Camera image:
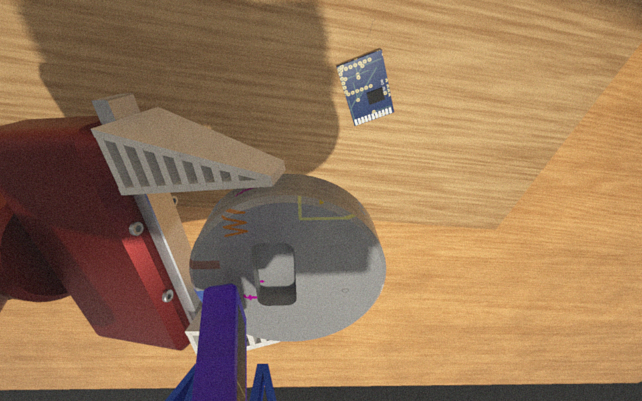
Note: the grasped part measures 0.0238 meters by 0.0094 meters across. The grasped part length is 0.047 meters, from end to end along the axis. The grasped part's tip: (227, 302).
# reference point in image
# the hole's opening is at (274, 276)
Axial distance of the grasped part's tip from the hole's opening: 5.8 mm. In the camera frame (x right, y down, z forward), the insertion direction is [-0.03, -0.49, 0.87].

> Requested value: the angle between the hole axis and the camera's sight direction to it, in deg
45.3

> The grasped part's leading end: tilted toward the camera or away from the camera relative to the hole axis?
Toward

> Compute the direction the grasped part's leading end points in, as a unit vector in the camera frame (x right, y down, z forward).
[-0.18, -0.67, 0.72]

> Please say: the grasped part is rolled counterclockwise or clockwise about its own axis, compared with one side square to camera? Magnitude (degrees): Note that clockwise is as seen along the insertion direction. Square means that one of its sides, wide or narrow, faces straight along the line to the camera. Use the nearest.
11.3° counterclockwise

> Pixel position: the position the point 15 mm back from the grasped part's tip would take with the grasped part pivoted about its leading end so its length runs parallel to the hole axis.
(214, 346)

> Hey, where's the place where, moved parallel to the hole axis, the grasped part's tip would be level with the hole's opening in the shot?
(231, 288)

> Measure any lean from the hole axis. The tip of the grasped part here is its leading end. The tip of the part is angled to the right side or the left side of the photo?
It is angled to the left side.

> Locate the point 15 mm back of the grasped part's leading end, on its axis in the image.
(224, 351)

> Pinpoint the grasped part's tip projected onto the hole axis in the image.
(273, 290)

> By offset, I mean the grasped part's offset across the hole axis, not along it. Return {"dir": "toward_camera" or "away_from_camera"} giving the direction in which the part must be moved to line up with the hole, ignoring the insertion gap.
{"dir": "toward_camera"}

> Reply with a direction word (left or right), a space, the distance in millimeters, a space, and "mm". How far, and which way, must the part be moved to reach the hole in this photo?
right 13 mm

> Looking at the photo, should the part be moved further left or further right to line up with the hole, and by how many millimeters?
Further right, 13 mm
